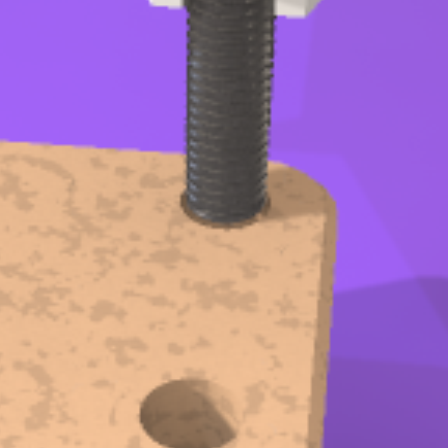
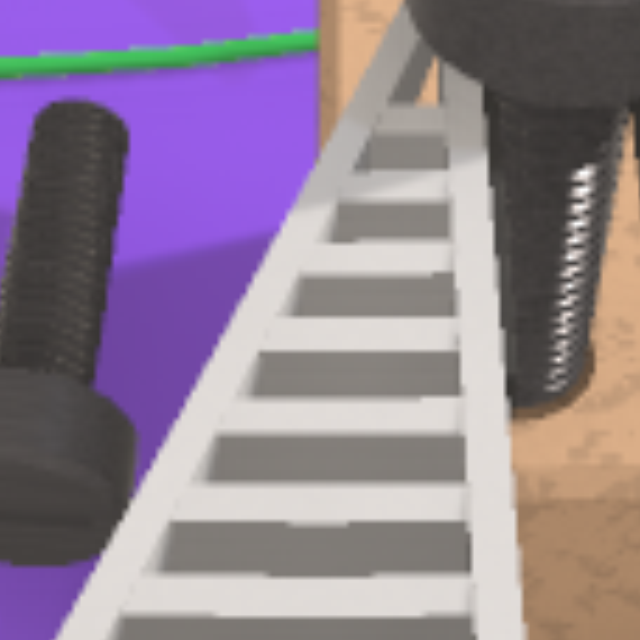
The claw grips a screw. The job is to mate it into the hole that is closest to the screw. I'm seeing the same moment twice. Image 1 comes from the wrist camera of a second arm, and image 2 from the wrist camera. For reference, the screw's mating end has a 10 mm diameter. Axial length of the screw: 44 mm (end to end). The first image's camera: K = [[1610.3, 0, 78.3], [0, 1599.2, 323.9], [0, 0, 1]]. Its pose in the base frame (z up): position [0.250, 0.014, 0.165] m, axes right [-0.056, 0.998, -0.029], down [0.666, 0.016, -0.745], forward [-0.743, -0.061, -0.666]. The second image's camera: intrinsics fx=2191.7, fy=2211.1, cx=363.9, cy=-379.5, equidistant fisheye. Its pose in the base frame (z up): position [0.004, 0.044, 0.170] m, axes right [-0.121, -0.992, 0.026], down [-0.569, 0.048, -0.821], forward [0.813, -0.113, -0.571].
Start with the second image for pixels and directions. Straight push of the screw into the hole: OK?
Yes. It's lined up and straight, so slide it straight in.
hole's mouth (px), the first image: (225, 201)
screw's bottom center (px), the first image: (225, 200)
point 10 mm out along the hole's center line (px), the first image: (228, 134)
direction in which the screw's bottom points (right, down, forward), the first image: [0.04, 0.74, 0.67]
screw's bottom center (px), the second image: (516, 353)
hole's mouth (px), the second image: (516, 356)
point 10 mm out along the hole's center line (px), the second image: (528, 267)
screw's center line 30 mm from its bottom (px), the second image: (556, 55)
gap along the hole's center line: 0.2 mm
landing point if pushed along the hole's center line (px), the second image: (516, 355)
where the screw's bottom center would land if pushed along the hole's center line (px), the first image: (225, 201)

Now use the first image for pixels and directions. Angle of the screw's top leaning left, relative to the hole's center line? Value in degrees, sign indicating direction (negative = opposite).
0
